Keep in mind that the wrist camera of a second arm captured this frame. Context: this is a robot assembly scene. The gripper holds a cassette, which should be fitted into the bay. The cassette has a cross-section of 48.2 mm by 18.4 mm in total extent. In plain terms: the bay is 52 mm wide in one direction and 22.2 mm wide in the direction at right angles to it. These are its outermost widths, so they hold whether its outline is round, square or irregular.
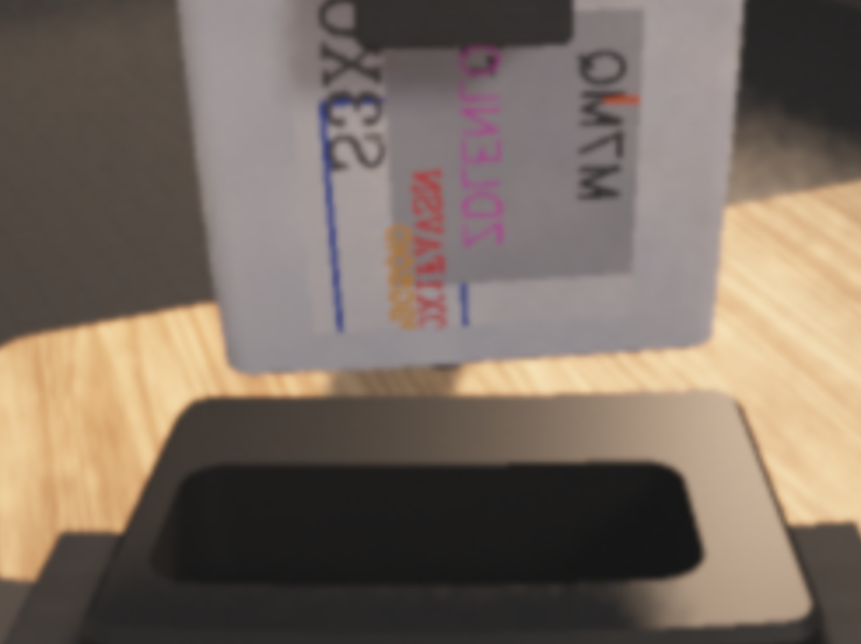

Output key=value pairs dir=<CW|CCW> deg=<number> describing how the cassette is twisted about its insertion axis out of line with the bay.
dir=CCW deg=5
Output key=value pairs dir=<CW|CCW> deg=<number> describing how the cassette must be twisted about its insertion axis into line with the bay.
dir=CW deg=5
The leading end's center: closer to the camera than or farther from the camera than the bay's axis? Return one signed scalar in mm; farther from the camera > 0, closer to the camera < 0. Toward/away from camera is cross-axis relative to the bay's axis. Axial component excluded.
+15
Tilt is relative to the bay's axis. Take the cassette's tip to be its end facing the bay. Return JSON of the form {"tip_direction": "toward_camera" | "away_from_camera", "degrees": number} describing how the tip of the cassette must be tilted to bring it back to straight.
{"tip_direction": "toward_camera", "degrees": 11}
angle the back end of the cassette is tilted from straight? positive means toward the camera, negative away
+11°
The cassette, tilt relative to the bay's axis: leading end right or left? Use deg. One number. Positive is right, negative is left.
0
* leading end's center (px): (466,313)
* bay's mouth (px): (427,520)
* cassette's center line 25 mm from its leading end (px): (461,89)
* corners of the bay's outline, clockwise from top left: (187,463), (680,458), (712,578), (138,581)
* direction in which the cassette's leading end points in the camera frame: [0.01, 0.87, 0.49]
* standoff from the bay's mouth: 15 mm
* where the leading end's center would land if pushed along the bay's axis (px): (470,446)
